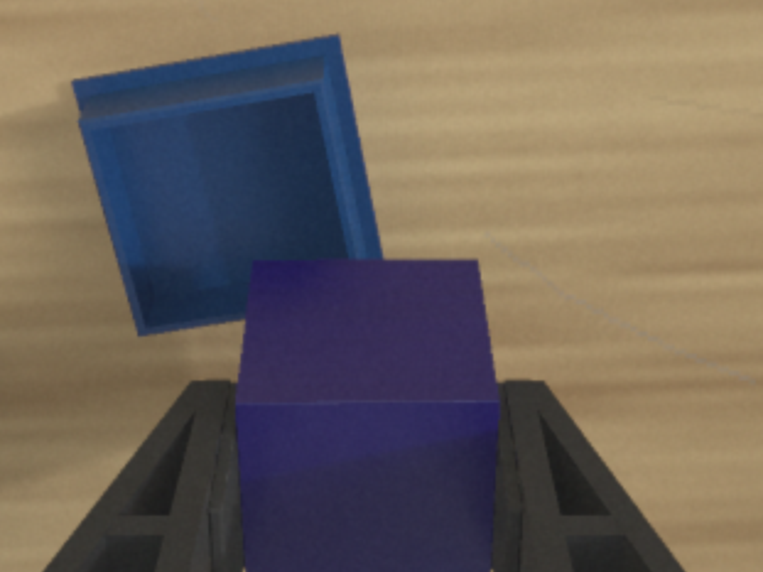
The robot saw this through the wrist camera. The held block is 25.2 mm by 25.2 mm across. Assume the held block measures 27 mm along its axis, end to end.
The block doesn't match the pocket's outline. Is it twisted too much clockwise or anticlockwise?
clockwise
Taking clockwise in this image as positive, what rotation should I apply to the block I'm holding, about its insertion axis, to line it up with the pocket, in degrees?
-10.2°
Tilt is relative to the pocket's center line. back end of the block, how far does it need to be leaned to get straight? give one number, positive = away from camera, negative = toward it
-4.4°
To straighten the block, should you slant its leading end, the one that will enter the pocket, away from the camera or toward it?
away
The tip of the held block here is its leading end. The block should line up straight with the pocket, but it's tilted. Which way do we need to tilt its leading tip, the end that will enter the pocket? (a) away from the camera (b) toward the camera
a
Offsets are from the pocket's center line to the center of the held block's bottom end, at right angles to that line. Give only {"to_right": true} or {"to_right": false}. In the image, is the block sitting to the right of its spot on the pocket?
{"to_right": true}
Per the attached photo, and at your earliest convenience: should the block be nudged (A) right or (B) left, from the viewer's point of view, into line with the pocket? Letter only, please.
B
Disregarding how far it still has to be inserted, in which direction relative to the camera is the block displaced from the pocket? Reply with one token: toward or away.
away
